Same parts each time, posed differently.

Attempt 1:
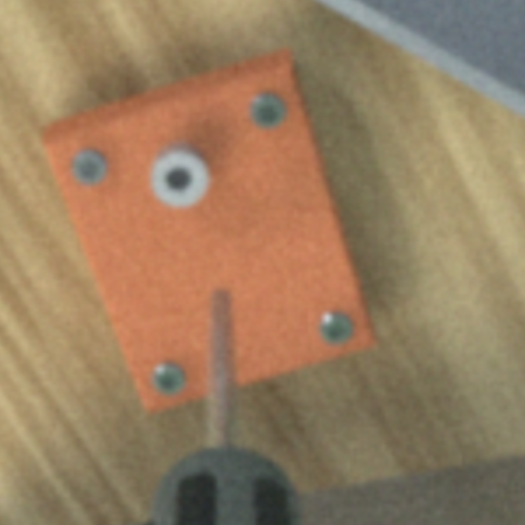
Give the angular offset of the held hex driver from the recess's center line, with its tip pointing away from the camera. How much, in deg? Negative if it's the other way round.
3
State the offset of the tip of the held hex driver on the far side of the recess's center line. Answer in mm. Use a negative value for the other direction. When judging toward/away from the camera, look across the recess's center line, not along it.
16
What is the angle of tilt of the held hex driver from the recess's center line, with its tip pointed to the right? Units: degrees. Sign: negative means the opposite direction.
1

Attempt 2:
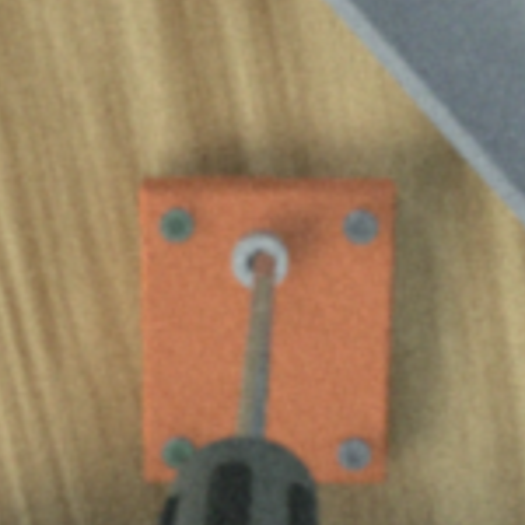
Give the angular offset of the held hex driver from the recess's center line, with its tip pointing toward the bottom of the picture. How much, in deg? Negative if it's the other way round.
-8
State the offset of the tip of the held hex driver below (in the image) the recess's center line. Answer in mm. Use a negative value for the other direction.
-1
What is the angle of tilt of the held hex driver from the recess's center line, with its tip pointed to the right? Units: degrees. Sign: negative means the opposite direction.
2

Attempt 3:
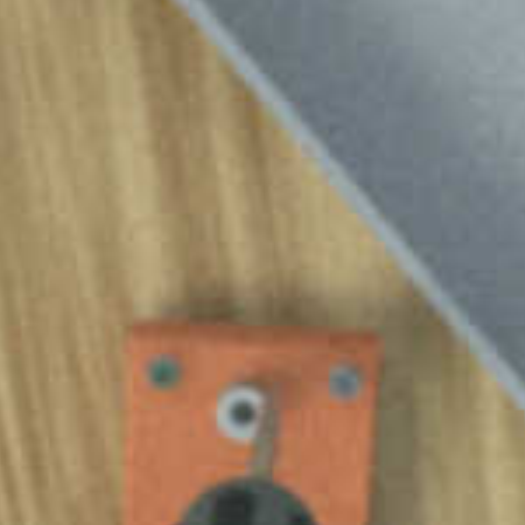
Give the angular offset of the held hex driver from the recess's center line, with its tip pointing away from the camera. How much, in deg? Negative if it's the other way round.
3
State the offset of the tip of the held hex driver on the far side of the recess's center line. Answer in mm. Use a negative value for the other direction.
-4
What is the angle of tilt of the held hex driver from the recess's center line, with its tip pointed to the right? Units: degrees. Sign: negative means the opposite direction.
2

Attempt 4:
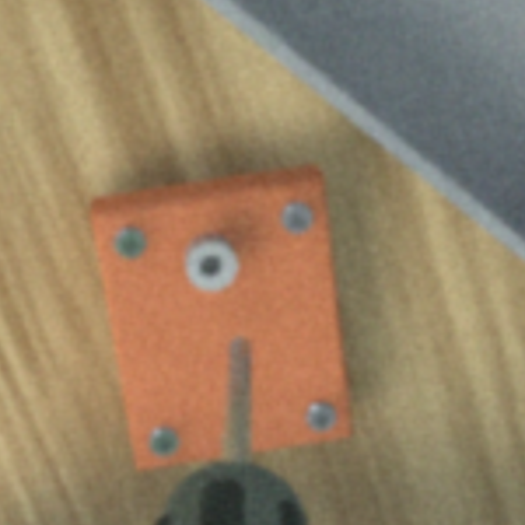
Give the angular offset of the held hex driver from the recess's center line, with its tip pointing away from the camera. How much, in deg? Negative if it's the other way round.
6
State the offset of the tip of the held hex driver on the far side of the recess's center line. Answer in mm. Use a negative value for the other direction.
4
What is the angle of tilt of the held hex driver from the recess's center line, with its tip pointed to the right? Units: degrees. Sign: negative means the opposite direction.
5

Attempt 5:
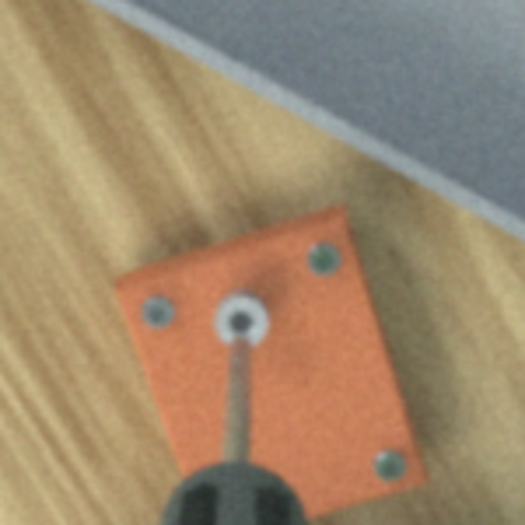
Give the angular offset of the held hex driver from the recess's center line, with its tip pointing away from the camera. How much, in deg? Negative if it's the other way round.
0
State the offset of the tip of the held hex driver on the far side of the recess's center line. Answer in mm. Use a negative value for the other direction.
0
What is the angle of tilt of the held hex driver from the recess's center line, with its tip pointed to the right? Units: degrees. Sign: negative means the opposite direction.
0

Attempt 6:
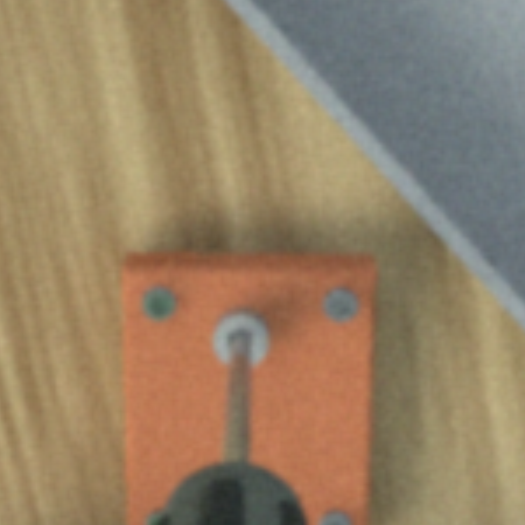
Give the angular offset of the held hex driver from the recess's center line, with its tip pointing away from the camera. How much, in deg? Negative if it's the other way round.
0
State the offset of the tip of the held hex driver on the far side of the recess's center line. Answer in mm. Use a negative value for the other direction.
0
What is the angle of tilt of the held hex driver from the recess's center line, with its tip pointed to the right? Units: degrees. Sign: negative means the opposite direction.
0
